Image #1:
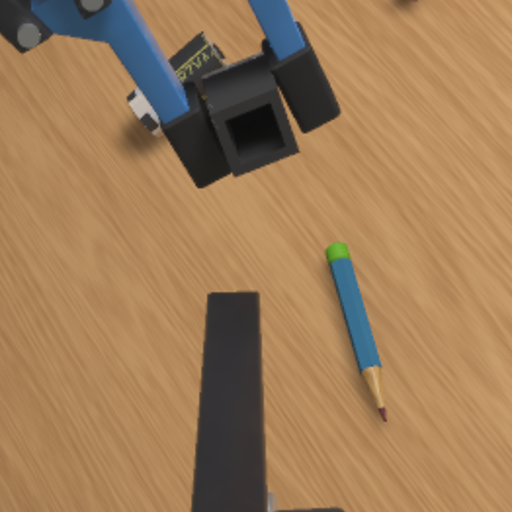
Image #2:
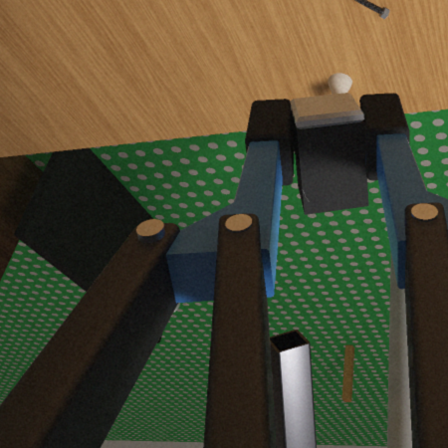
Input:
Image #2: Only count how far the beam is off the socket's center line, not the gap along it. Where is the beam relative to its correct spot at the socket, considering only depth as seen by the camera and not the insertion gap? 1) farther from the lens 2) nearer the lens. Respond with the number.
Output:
1
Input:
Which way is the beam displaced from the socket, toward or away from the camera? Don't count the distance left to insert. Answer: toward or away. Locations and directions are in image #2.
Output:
away
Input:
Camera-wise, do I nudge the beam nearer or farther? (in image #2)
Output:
nearer
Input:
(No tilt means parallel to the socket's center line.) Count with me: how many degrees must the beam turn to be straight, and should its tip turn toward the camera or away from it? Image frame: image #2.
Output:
12 degrees, toward the camera.
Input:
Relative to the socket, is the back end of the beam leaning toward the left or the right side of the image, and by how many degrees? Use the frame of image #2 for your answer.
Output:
Toward the left side, 2 degrees
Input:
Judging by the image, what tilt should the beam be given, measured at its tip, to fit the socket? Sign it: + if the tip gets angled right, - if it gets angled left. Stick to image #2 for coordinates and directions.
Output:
-2°
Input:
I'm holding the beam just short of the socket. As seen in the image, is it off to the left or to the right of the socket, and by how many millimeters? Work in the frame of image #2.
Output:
To the left, 15.1 mm
